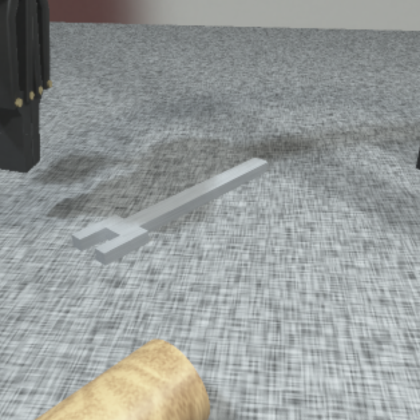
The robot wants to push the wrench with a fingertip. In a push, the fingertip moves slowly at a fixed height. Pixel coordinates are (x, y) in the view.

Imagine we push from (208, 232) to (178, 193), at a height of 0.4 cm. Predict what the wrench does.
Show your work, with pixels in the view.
In the view, it goes mostly up.
The center of mass is at (182, 203).
The push's line passes through the center of mass.
Pushing up, through the center of mass, slides it with almost no turn.
Answer: It slides along with almost no turn.
